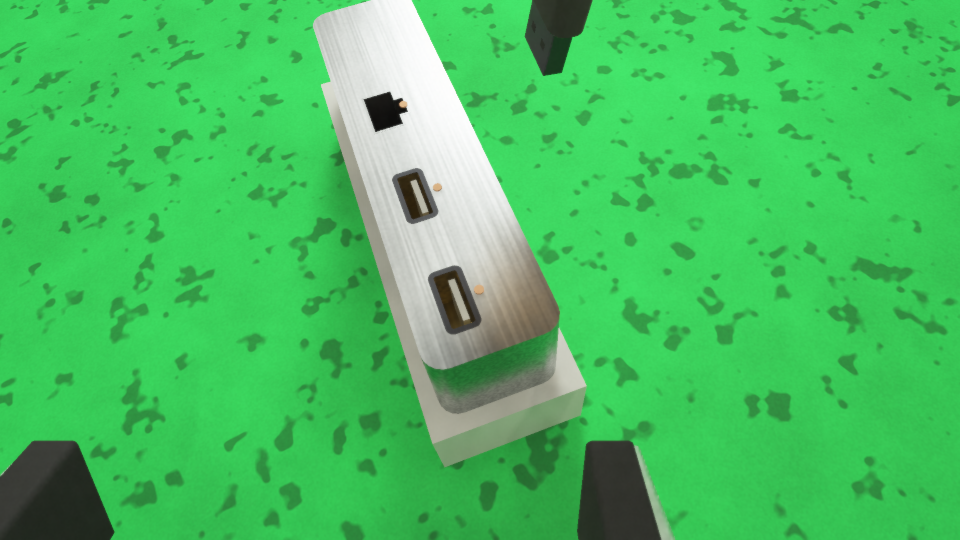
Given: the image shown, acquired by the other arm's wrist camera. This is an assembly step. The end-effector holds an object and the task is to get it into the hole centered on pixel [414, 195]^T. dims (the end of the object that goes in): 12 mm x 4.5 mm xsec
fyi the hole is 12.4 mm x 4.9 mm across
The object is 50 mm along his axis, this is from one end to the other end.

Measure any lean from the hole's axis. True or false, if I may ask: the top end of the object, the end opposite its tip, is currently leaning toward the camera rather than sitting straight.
True

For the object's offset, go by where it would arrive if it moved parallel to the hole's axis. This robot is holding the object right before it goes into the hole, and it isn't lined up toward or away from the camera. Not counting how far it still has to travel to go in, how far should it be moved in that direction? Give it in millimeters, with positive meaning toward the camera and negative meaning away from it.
+22 mm

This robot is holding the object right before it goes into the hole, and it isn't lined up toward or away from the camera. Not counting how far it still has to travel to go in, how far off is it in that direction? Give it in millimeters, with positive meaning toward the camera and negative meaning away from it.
-22 mm

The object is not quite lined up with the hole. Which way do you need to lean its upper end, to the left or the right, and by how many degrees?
To the left, 10°

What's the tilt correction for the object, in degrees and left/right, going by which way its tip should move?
10° right

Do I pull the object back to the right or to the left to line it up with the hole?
left

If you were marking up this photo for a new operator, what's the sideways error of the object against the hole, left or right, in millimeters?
Right, 31 mm
